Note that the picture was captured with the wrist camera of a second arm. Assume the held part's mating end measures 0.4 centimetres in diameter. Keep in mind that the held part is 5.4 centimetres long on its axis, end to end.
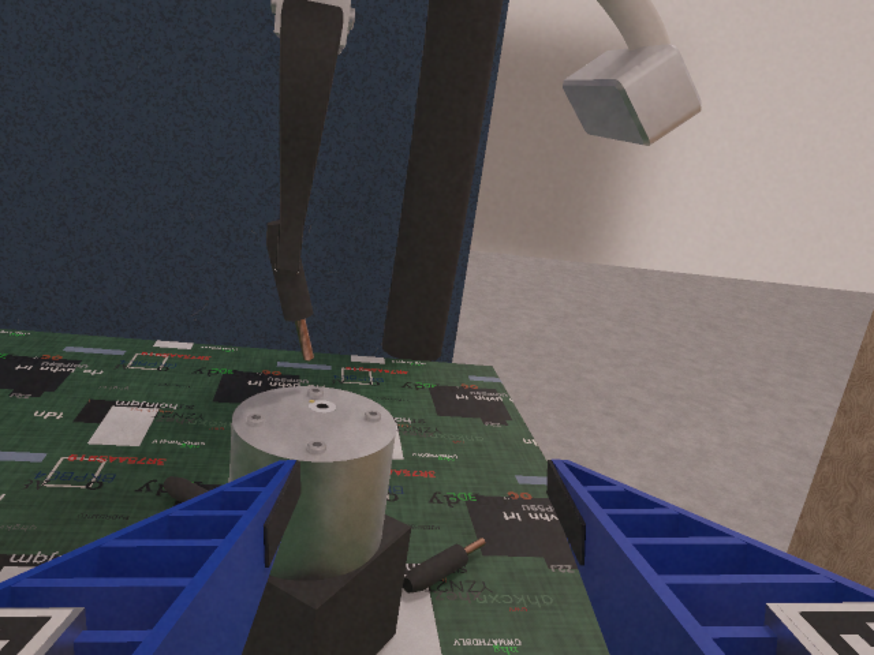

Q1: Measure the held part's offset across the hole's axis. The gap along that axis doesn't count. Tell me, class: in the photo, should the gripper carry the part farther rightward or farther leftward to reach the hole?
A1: It should carry it farther rightward.
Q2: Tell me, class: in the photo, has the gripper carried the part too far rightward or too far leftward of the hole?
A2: It has carried it too far leftward.
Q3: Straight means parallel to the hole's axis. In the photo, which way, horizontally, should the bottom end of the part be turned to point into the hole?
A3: Left
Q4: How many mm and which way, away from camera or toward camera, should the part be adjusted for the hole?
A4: 15.4 mm toward the camera.
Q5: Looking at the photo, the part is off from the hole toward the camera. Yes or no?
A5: No
